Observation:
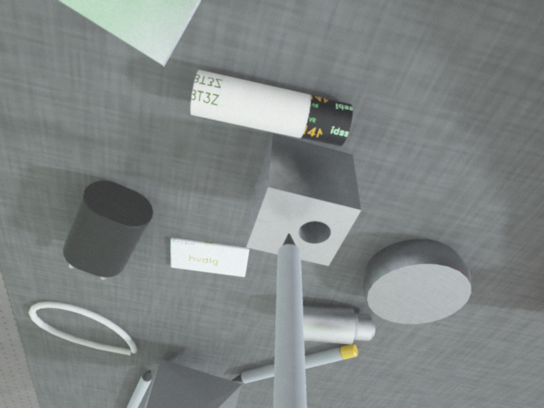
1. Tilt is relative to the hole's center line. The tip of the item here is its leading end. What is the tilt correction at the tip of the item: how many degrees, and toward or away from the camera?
8.9° toward the camera
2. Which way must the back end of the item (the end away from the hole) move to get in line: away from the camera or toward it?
Away from the camera
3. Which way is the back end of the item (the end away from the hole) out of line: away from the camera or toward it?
Toward it
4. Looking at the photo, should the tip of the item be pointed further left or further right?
It should be pointed further right.
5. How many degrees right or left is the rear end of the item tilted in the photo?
1.5° right.
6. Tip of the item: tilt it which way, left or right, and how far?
1.5° to the right
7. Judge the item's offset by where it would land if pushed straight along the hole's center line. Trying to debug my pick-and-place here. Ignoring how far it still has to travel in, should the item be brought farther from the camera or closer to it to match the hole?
Farther
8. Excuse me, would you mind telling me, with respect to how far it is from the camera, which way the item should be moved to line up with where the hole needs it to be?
Farther from the camera
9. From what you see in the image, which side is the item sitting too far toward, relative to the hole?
The left
